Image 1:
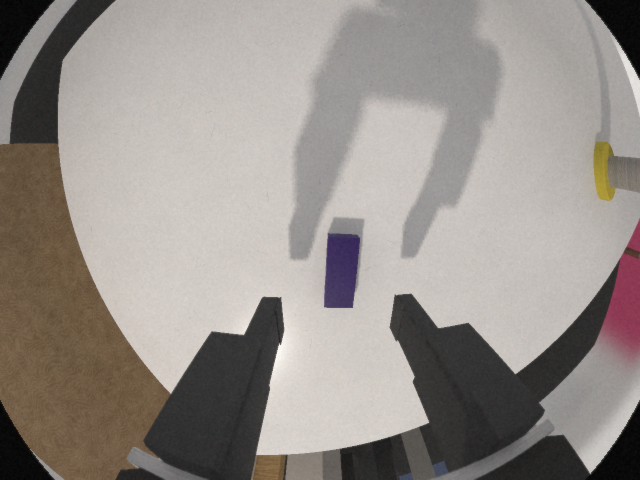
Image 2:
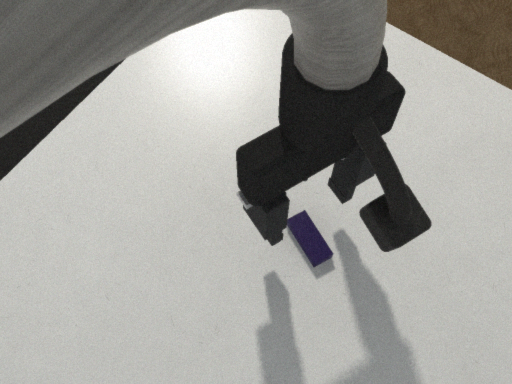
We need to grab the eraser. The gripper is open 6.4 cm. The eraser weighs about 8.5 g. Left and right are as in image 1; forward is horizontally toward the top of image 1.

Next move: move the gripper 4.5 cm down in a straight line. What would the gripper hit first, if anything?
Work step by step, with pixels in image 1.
Path of the gripper's tip: [338, 314] to [334, 282]
Height above the table: 3.4 cm to -1.1 cm
After 3.5 cm, a finger hits the table at [378, 300].
Answer: The table
